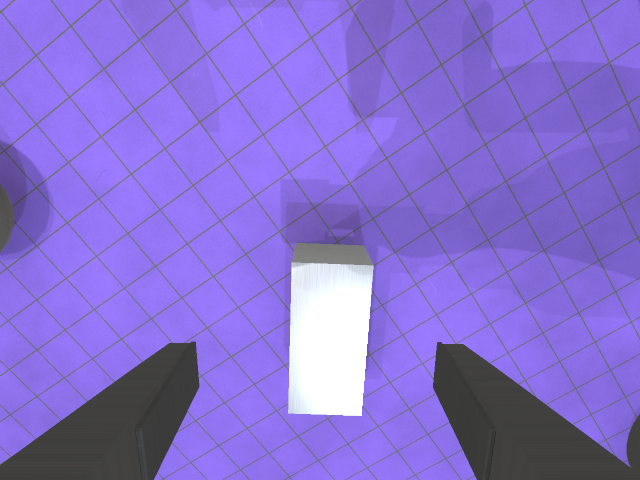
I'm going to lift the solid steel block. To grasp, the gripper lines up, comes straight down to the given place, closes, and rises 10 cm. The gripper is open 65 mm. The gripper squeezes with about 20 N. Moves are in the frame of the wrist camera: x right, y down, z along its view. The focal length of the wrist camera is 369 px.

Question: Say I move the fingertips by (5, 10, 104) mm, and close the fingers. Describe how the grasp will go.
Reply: It's held firmly, and lifts cleanly.

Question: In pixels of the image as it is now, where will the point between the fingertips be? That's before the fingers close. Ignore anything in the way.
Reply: (326, 319)
